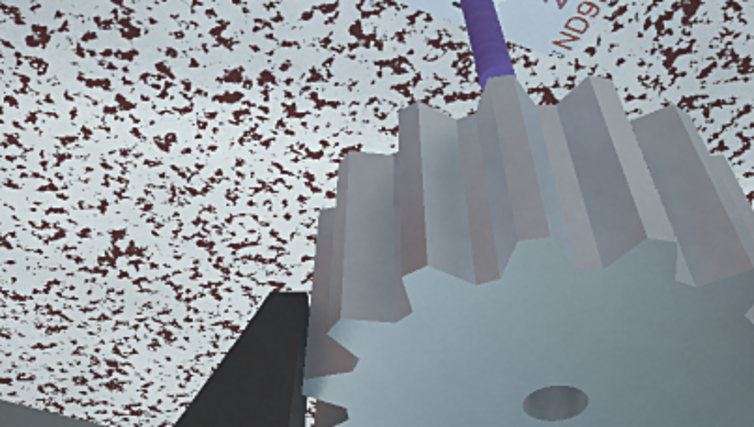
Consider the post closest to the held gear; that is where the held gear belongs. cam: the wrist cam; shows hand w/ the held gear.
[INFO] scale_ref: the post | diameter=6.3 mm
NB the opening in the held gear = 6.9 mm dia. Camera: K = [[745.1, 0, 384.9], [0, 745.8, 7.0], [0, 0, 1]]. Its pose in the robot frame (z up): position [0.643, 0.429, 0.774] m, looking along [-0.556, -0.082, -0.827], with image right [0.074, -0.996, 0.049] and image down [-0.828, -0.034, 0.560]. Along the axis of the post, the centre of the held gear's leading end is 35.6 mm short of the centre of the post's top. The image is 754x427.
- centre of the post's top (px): (497, 80)
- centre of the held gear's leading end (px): (522, 233)
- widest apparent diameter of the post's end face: 37 px
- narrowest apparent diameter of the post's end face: 28 px
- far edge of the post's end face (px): (501, 93)
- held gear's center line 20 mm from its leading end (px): (551, 384)
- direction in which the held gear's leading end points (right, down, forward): [0.00, -0.55, 0.83]
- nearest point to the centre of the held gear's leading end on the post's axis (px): (544, 252)
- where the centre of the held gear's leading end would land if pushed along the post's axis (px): (480, 62)
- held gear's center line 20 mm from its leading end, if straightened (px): (560, 385)
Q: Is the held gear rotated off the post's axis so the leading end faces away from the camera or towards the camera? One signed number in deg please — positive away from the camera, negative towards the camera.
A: 1
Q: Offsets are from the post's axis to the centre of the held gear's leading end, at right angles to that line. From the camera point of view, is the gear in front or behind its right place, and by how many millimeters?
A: In front, 5 mm
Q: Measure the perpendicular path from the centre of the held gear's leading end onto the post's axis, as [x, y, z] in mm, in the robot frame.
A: [-3.8, -3.6, 0.0]
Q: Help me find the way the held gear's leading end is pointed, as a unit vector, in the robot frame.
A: [-0.01, -0.05, -1.00]
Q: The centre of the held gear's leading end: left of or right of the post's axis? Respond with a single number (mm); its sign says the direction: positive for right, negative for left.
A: -2
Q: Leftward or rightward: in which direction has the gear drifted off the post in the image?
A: Leftward
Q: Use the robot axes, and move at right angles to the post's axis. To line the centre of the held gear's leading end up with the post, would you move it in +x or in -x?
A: -x
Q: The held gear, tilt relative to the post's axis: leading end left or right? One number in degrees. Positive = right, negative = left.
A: 2
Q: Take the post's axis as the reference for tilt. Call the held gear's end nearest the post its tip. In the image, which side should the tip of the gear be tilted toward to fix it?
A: Left
